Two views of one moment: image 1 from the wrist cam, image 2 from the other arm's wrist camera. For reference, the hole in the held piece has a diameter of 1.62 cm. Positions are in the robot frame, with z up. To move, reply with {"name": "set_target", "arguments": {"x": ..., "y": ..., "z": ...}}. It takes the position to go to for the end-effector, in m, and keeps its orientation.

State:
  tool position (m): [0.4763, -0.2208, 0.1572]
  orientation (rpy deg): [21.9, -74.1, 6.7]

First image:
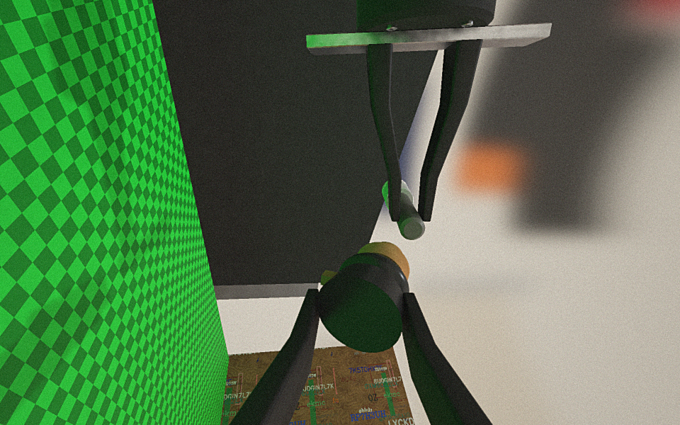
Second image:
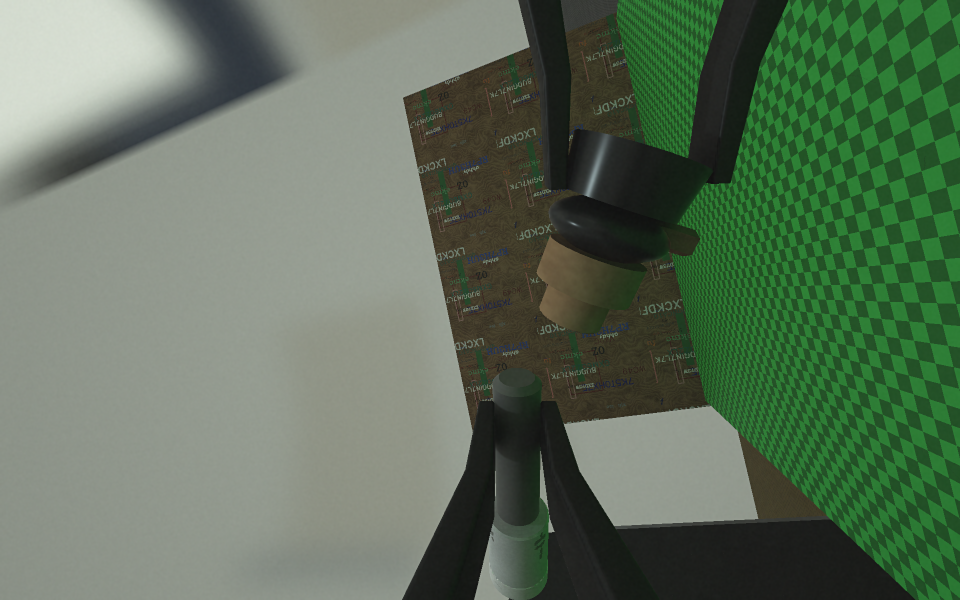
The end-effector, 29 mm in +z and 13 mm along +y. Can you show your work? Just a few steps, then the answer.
Now at [0.4763, -0.2208, 0.1572]
Move by [0.0000, 0.0130, 0.0290]
x: 0.4763 + 0.0000 = 0.4763
y: -0.2208 + 0.0130 = -0.2078
z: 0.1572 + 0.0290 = 0.1862
=> {"name": "set_target", "arguments": {"x": 0.4763, "y": -0.2078, "z": 0.1862}}
